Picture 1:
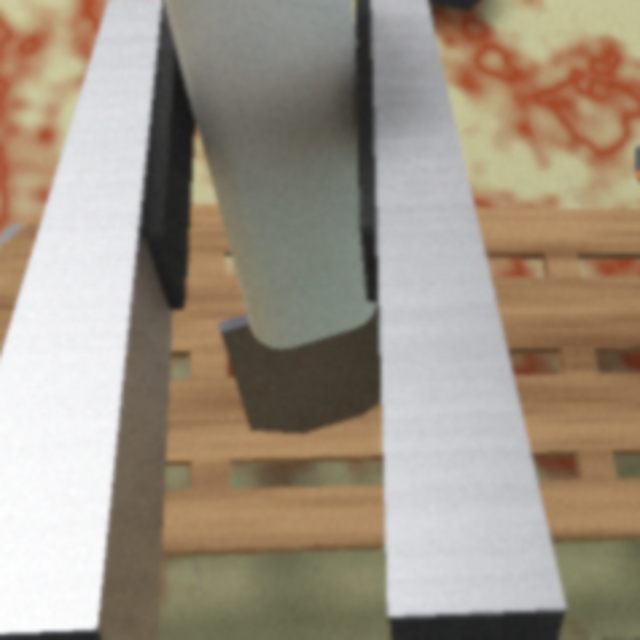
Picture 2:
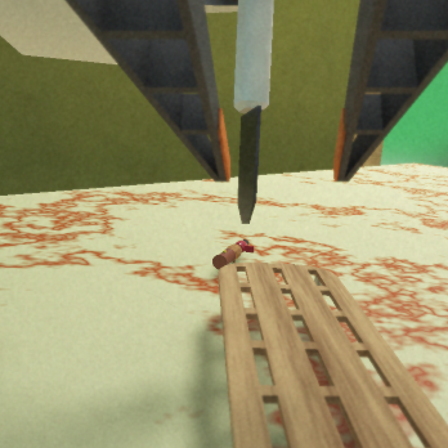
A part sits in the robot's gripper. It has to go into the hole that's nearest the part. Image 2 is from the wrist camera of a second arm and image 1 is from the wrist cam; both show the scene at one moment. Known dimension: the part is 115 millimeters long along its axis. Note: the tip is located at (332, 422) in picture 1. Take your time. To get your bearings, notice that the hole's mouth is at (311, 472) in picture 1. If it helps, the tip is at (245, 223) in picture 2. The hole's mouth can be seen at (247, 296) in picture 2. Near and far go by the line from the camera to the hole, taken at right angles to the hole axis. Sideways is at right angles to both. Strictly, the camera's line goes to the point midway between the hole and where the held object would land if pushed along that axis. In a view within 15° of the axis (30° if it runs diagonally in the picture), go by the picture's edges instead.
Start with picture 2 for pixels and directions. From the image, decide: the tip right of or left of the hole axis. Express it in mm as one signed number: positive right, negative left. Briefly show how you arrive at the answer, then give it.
Tip at (245, 223), hole at (247, 296)
Gap along the axis ≈ 27.7 mm
Pushed straight in, it lands at (240, 295)
Its miss has a component of 6.9 px left
Scale that way ≈ 2.63 px/mm
Offset = 6.9 / 2.63 = 2.6 mm
Answer: -2.6
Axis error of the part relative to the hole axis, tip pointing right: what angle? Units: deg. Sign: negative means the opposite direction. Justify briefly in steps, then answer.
Tip at (245, 223)
50 mm back along its center line: (252, 83)
If it were straight, that would be at (254, 78)
The difference has a component of 2.8 px left
At about 2.88 px/mm, that's 2.8 / 2.88 = 1.0 mm
Its upper end leans asin(1.0 / 50) = 1° that way, so its tip points right
Answer: +1
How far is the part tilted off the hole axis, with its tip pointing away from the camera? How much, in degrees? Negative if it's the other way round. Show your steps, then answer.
If it were straight, the part would be seen about 78° from end-on
It's seen about 91° from end-on
Its upper end leans 91 - 78 = 13° away from the camera, so its tip points towards the camera
Answer: -13
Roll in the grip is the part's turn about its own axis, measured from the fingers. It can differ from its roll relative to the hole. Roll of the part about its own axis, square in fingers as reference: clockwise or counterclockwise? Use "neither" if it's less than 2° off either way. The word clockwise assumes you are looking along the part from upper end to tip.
counterclockwise
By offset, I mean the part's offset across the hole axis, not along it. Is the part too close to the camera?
No.
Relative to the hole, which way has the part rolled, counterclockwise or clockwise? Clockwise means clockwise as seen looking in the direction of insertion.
counterclockwise
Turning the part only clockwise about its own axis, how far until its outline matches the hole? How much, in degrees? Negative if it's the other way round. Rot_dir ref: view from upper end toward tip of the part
+12
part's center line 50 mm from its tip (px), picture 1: (304, 262)
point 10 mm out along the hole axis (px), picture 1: (323, 448)
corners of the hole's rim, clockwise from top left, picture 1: (229, 459), (390, 455), (392, 484), (230, 489)
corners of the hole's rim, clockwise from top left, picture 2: (240, 286), (250, 287), (256, 308), (244, 307)
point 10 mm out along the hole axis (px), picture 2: (249, 271)
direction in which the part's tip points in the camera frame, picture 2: [-0.05, 0.99, 0.10]
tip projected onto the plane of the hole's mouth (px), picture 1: (299, 489)
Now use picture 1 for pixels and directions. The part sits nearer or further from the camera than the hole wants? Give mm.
Nearer, 3.1 mm.
